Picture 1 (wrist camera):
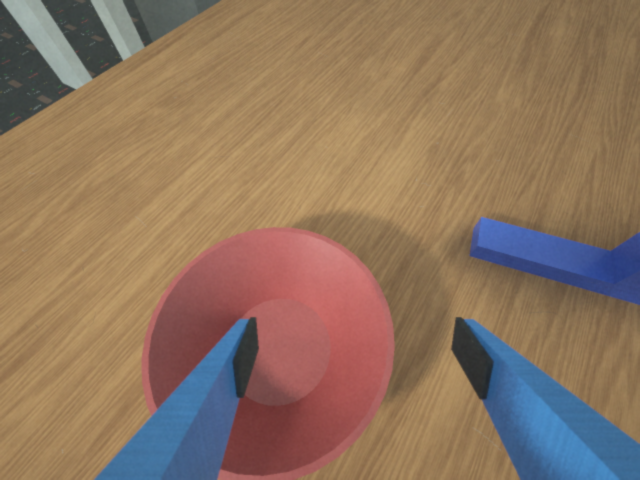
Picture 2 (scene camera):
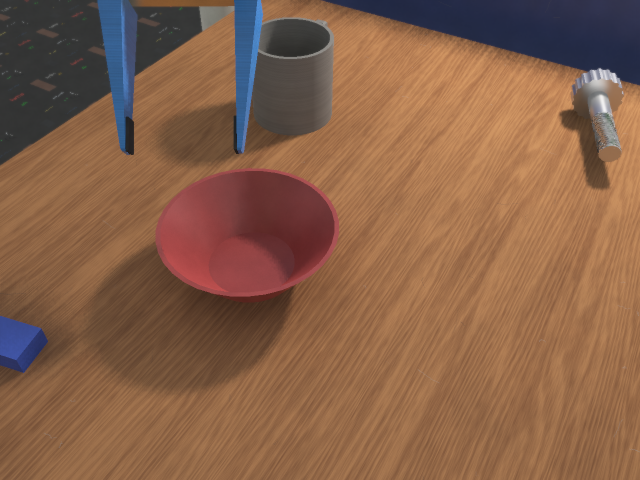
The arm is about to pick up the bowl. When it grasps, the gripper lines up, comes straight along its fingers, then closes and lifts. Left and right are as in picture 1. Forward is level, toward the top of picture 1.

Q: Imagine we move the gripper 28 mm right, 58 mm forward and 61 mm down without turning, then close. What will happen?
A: It swings in the fingers, since they grip too far from its center of mass.

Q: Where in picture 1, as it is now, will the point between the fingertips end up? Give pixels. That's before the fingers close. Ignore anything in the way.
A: (388, 266)
